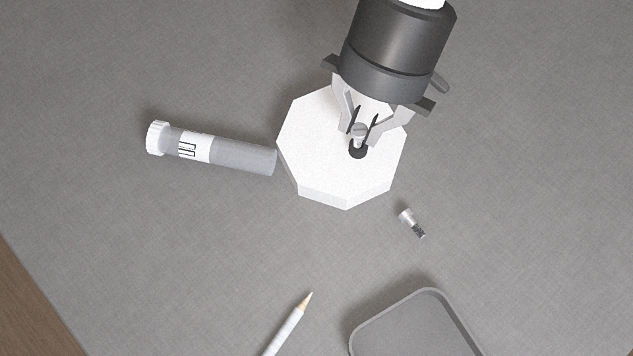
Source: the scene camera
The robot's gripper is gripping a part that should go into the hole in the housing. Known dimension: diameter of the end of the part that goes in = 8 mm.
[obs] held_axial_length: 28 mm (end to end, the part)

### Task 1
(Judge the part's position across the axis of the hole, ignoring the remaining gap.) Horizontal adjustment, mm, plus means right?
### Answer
1.5 mm
